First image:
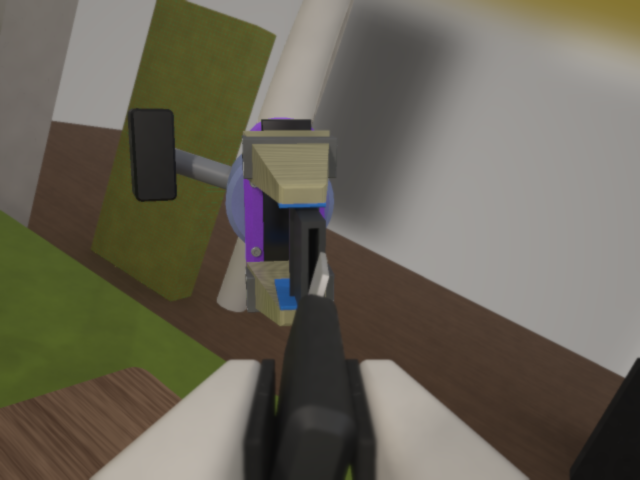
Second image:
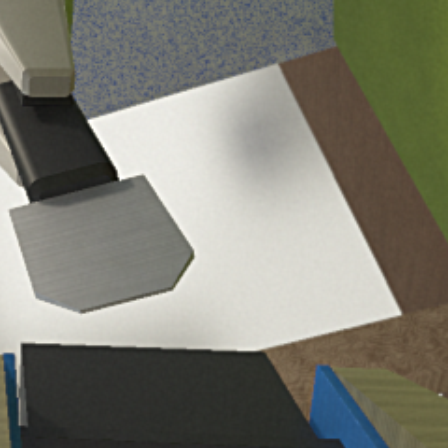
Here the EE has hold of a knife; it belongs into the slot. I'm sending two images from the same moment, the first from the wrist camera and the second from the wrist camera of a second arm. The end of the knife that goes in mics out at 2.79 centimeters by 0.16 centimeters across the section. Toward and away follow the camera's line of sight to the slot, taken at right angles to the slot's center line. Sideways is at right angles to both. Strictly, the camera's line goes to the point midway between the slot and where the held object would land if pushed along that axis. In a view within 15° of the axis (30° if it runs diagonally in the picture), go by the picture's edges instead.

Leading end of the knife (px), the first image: (310,290)
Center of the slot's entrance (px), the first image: (313,270)
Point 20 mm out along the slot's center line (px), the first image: (322,292)
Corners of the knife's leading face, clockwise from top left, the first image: (315,267), (318,267), (305,313), (302,313)
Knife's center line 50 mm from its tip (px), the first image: (310,347)
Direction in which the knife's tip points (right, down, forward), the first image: [0.00, -0.16, 0.99]
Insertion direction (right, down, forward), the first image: [-0.14, -0.28, 0.95]
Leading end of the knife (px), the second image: (126,300)
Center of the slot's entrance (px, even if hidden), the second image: (140,373)
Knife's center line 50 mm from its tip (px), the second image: (64,169)
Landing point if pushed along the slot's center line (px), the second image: (144,351)
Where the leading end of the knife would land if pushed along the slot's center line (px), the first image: (303,272)
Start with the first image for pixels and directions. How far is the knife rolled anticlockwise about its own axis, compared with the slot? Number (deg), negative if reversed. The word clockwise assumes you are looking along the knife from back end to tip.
-15
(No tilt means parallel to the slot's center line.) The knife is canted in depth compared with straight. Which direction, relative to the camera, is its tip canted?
Away from the camera
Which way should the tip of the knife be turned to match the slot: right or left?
Left
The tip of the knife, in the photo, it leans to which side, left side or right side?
right
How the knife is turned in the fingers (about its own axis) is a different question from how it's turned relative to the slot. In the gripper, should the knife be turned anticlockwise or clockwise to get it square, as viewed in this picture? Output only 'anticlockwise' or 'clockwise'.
anticlockwise
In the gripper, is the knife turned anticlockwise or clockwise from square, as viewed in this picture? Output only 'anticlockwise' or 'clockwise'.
clockwise
